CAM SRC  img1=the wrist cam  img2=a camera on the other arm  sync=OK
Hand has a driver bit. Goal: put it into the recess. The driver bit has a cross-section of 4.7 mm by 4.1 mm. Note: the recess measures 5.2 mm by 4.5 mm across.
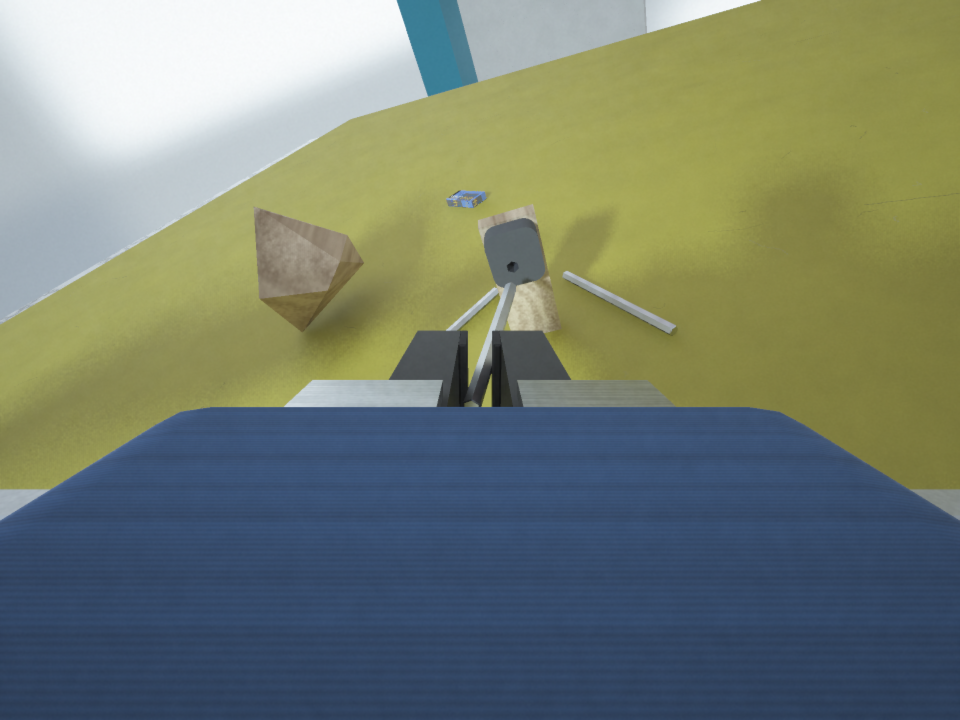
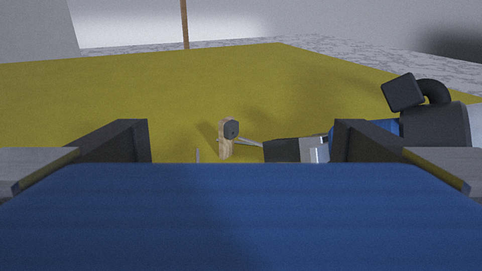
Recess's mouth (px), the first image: (512, 267)
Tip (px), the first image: (510, 287)
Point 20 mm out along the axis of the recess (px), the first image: (515, 293)
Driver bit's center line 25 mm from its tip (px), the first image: (501, 316)
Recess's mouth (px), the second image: (232, 133)
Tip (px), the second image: (239, 137)
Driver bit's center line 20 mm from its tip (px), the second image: (250, 141)
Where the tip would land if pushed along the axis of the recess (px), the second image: (232, 134)
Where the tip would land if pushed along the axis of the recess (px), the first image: (509, 271)
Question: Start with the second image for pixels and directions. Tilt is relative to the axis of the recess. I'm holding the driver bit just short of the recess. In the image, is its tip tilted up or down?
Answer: Down
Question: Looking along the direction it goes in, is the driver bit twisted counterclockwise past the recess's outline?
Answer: No.
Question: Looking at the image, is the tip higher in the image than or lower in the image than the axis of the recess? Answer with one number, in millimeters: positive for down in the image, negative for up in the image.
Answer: 2.4
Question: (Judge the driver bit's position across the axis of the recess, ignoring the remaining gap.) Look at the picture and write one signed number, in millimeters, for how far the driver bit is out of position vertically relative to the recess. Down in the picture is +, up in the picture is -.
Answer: +2.4 mm
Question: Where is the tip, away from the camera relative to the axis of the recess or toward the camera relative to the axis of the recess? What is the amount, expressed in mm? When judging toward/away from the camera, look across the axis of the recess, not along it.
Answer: Toward, 0.6 mm
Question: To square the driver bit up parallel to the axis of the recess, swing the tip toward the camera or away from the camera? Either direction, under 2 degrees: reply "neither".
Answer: Toward
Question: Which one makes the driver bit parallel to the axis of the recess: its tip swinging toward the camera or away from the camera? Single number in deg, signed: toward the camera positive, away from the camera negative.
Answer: 12
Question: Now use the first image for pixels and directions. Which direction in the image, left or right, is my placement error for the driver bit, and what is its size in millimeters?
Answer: Left, 1.6 mm
